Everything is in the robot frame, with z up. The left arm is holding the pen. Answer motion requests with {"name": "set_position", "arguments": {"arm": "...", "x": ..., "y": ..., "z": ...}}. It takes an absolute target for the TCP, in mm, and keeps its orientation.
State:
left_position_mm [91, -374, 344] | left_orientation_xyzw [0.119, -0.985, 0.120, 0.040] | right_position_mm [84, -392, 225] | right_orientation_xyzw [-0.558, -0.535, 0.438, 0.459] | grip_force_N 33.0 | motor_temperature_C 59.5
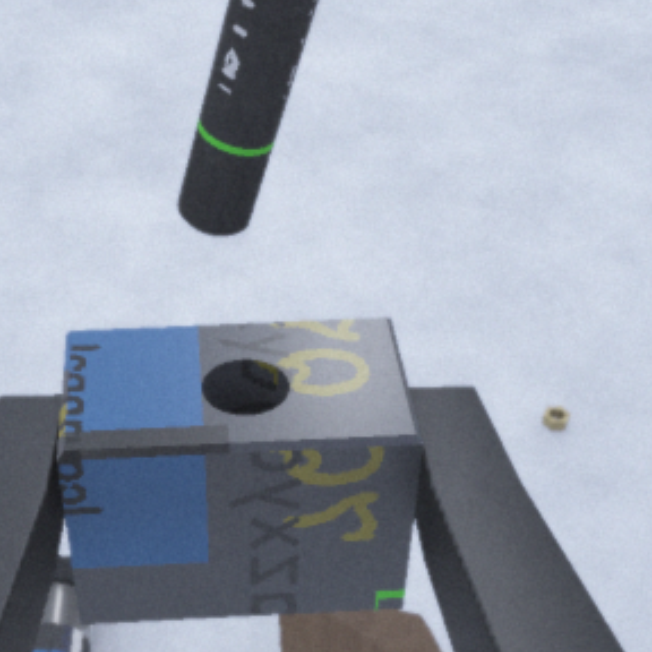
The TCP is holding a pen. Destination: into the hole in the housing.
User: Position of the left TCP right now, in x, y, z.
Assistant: [91, -374, 344]
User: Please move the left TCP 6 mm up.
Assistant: {"name": "set_position", "arguments": {"arm": "left", "x": 91, "y": -374, "z": 350}}
